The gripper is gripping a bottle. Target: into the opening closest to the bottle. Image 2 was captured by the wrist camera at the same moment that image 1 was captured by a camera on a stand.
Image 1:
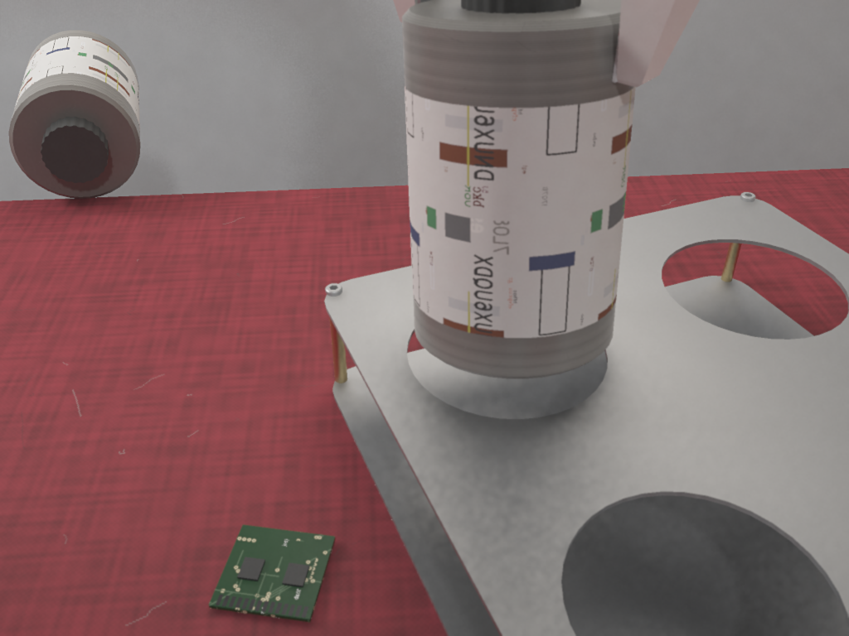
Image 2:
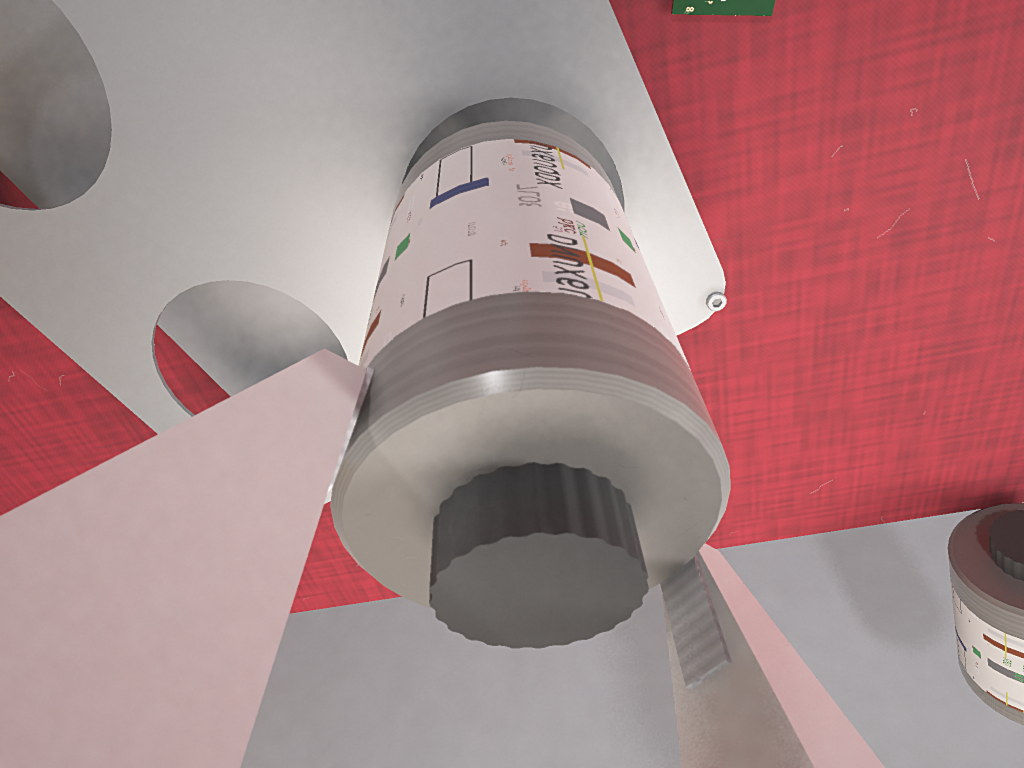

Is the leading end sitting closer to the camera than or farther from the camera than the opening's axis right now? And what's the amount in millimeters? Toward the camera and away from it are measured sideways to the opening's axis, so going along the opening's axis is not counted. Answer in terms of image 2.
Farther, 1.8 mm
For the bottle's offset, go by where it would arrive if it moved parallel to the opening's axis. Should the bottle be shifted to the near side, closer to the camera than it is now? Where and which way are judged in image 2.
Yes
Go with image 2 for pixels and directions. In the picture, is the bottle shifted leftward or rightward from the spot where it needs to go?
It's shifted leftward.
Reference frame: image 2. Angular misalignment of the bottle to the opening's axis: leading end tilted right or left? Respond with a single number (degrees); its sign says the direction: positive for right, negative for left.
-3
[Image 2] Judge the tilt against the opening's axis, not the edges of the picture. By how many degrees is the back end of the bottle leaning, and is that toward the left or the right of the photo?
3°, toward the right.
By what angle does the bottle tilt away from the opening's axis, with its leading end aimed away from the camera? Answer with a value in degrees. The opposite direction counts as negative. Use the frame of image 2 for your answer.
-8
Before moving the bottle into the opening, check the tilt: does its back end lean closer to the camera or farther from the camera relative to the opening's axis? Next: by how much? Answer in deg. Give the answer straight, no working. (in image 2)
Farther, 8°
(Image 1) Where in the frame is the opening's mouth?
(506, 350)
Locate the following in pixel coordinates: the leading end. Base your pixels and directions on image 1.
(512, 330)
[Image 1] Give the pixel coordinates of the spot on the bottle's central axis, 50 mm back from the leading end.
(516, 182)
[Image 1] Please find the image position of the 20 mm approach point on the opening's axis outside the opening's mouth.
(510, 300)
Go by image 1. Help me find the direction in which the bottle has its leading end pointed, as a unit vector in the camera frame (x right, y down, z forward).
[0.03, 0.88, 0.47]
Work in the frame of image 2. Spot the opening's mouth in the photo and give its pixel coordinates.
(511, 220)
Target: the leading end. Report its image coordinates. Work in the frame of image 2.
(506, 235)
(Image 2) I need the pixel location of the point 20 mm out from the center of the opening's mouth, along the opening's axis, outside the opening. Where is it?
(511, 244)
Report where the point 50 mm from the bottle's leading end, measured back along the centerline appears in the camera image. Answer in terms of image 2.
(516, 341)
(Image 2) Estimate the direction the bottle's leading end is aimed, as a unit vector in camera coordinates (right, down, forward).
[-0.05, -0.66, 0.75]
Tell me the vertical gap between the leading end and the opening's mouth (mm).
7.2 mm
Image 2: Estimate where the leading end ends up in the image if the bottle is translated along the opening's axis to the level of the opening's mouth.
(506, 226)
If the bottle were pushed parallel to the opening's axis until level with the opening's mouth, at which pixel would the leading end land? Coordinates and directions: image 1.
(511, 347)
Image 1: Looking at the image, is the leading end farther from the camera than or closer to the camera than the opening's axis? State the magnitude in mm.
Farther, 1.8 mm
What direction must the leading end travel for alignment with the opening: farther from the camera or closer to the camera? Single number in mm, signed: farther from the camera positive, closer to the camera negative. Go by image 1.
-1.8
